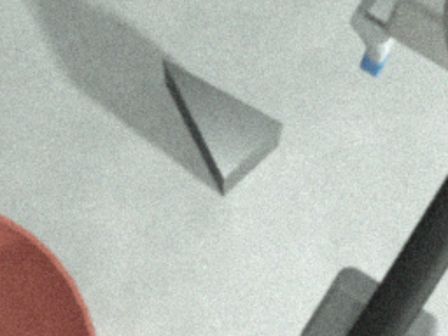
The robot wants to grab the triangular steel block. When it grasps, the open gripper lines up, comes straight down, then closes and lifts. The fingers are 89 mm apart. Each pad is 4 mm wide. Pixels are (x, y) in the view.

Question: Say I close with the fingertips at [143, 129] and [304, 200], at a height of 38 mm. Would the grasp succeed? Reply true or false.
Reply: false
